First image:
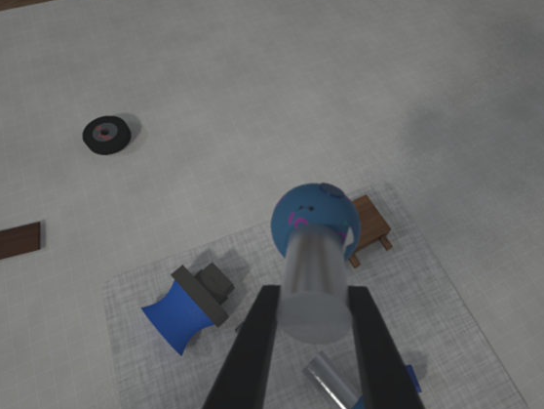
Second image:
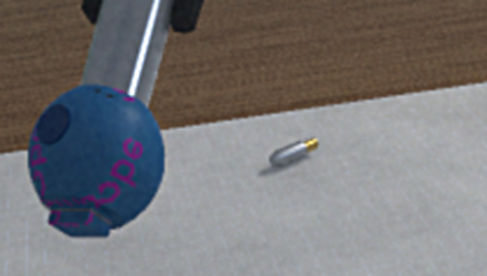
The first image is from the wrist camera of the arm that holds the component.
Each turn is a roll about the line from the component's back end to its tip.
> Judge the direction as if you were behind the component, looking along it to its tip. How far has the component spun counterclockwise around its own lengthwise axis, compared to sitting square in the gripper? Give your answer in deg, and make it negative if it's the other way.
-21
